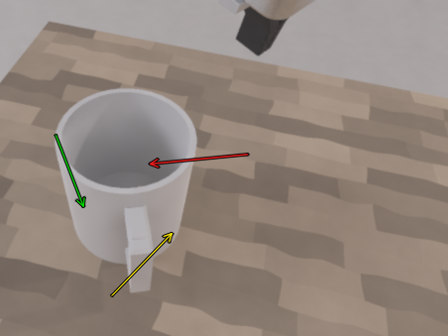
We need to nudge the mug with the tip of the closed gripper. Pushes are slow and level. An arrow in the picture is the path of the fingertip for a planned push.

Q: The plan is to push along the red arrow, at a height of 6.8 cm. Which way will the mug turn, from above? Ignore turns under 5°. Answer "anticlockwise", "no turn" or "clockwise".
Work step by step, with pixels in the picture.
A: The push goes from (247, 154) to (150, 163).
In the picture, it goes mostly left.
The center of mass is at (128, 193). Projected to the push's height, it's at (127, 164).
The push's line passes through the center of mass.
Pushing left, through the center of mass, slides it with almost no turn.
Answer: no turn
